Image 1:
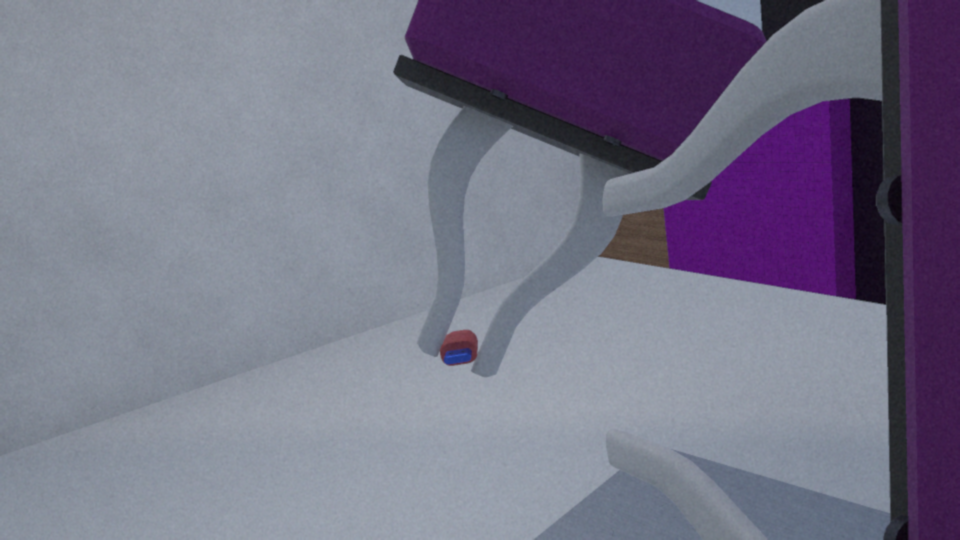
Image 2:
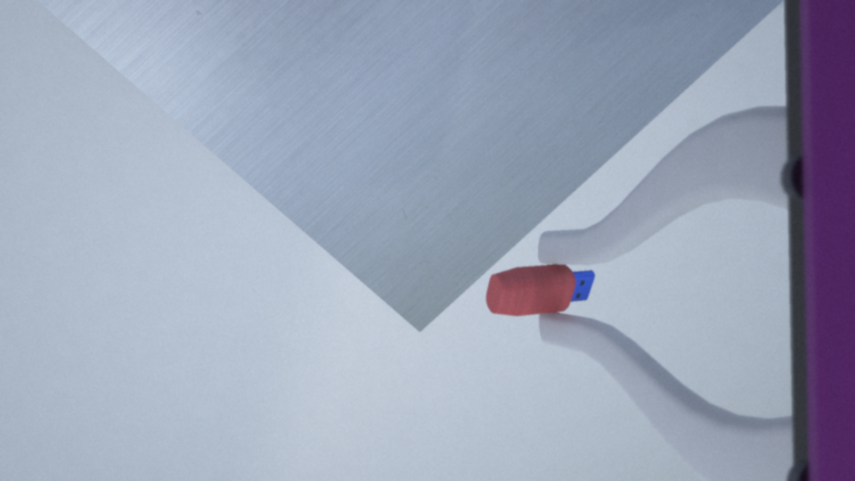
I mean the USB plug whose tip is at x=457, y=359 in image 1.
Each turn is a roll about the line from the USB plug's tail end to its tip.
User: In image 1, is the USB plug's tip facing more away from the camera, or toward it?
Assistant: Toward
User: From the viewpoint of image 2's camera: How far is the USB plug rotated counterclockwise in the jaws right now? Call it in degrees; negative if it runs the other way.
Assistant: -31
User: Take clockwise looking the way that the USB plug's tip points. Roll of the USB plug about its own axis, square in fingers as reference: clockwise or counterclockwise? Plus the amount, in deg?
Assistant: Clockwise, 31 degrees
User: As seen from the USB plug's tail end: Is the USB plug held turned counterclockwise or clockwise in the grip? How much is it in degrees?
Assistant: Clockwise, 31 degrees
